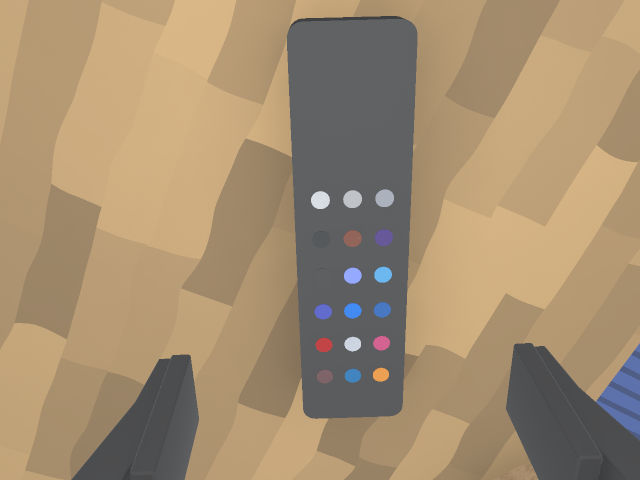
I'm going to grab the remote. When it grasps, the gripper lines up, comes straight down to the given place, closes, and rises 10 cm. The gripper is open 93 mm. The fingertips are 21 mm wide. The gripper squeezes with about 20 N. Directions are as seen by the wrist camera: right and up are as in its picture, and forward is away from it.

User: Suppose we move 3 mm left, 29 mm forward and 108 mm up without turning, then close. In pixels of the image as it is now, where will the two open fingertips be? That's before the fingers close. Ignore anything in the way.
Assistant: (204, 52) and (473, 44)

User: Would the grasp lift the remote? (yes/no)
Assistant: yes

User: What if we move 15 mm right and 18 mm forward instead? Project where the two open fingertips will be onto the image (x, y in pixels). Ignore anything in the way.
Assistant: (254, 373) and (538, 364)

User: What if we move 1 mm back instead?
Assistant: (194, 389) and (510, 378)
